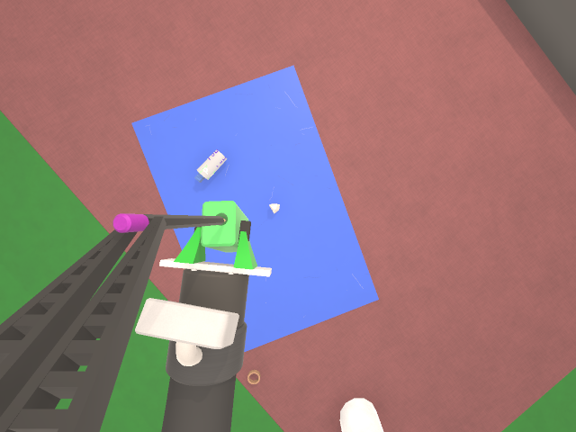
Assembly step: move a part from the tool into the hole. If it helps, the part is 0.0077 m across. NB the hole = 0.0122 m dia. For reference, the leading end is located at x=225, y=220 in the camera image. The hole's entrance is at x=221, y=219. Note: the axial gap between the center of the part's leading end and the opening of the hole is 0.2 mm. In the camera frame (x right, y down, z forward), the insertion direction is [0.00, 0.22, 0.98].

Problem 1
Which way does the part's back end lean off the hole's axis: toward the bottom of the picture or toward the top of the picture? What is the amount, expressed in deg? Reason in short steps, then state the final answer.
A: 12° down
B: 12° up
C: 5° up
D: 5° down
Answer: Leading end at x=225, y=220
50 mm back along its center line: x=203, y=220
If it were straight, that would be at x=208, y=206
The difference has a component of 13.7 px toward the bottom of the picture
At about 1.32 px/mm, that's 13.7 / 1.32 = 10.4 mm
Its back end leans asin(10.4 / 50) = 12° that way, so its leading end points toward the top of the picture
Answer: A

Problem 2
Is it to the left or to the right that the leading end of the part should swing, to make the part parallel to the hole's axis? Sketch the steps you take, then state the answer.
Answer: Leading end at x=225, y=220
50 mm back along its center line: x=203, y=220
If it were straight, that would be at x=208, y=206
The difference has a component of 3.7 px to the left
At about 1.35 px/mm, that's 3.7 / 1.35 = 2.7 mm
Its back end leans asin(2.7 / 50) = 3° that way, so its leading end points to the right
Answer: Left

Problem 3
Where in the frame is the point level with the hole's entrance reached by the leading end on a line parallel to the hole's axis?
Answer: x=225, y=220

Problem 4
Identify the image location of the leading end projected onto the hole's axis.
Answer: x=221, y=219
